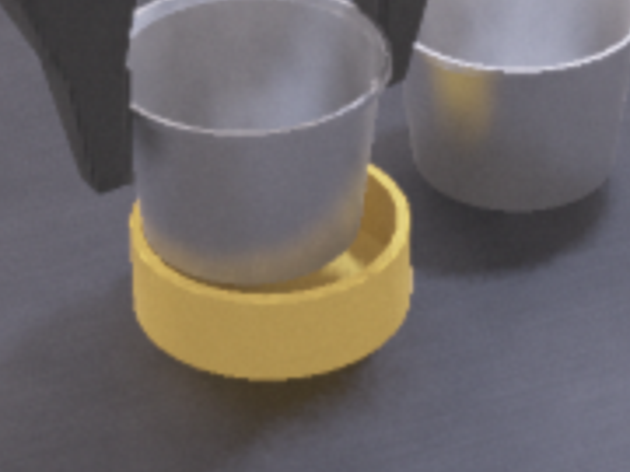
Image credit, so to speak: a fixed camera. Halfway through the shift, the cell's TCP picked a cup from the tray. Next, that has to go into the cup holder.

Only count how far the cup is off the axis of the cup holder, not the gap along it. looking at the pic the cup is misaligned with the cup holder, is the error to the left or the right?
to the left
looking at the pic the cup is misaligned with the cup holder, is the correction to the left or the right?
to the right
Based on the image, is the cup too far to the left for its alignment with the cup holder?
Yes
